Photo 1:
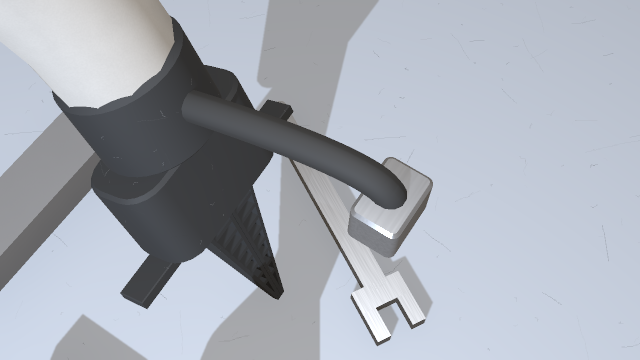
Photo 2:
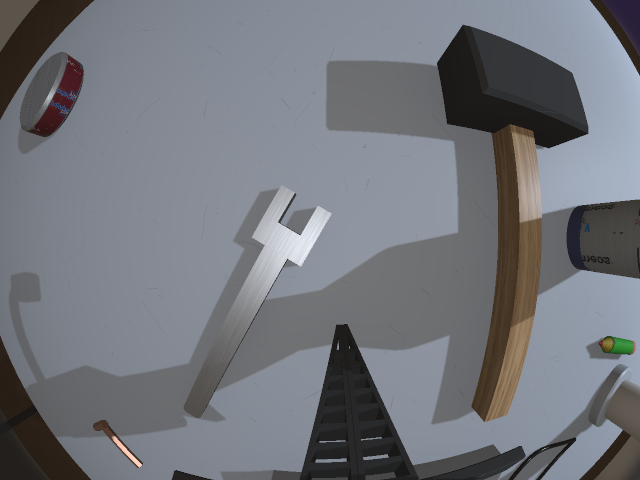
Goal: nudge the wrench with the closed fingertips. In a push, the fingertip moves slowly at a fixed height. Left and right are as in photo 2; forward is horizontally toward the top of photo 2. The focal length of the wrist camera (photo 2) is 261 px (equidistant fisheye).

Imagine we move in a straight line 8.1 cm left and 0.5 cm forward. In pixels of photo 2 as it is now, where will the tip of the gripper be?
(205, 314)

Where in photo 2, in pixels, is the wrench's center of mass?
(241, 316)

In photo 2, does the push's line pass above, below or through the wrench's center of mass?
Through it

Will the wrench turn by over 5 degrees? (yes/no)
no

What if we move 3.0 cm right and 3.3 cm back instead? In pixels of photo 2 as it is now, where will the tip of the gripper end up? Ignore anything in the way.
(388, 374)

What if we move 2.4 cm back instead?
(340, 363)
